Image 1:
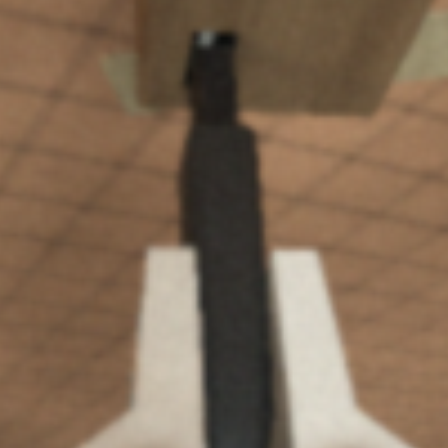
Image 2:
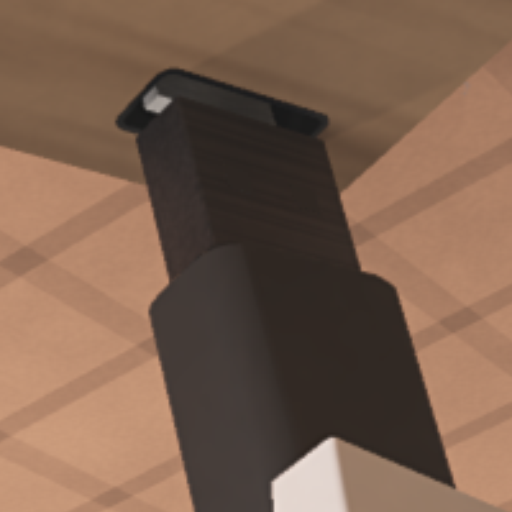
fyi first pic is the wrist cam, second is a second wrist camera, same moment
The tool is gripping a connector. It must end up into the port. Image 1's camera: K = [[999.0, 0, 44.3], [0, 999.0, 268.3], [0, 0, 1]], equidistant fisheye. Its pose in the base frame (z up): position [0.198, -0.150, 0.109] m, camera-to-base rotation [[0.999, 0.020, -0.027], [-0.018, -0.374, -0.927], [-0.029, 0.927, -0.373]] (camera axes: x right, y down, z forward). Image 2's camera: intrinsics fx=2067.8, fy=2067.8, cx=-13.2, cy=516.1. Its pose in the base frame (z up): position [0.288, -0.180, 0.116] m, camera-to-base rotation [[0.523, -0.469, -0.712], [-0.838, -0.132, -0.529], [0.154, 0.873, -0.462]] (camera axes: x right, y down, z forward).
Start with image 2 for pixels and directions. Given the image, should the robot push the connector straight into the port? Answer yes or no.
Yes. It's lined up and straight, so slide it straight in.
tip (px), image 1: [210, 70]
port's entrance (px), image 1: [209, 61]
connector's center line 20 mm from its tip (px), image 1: [218, 209]
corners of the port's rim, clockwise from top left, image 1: [195, 32], [236, 34], [222, 88], [185, 86]
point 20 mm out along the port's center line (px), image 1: [217, 200]
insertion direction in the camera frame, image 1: [0.03, -0.93, 0.37]
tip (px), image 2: [230, 137]
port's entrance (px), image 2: [223, 121]
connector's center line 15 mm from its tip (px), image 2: [282, 336]
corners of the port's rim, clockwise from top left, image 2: [167, 71], [325, 120], [275, 168], [119, 122]
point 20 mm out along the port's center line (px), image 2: [294, 391]
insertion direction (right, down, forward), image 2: [-0.15, -0.87, 0.46]
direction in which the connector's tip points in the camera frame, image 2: [-0.15, -0.87, 0.47]
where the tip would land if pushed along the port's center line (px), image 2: [226, 122]
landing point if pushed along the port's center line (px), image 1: [209, 62]
